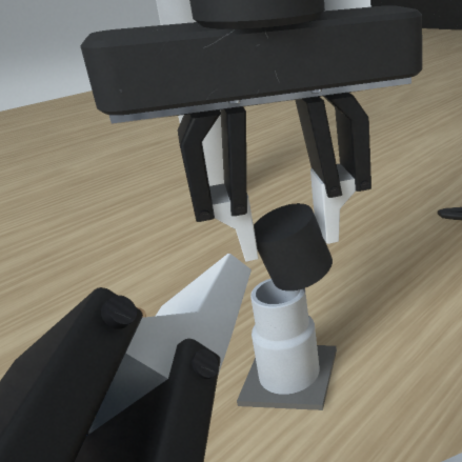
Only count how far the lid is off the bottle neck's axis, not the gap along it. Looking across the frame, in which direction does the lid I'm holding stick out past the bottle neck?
To the right.

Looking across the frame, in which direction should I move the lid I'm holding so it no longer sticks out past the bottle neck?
To the left.

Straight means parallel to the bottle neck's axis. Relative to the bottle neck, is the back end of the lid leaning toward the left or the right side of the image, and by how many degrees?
Toward the left side, 15 degrees

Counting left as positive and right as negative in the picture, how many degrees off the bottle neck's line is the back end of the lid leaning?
15°

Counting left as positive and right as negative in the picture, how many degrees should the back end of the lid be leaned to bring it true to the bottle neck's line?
-15°

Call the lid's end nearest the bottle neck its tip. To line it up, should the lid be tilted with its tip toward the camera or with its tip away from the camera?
Tilt it 2° with its tip toward the camera.

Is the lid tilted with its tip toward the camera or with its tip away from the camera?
It's tilted 2° with its tip away from the camera.

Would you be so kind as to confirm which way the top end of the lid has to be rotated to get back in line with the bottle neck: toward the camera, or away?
Away

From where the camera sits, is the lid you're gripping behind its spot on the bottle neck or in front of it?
Behind
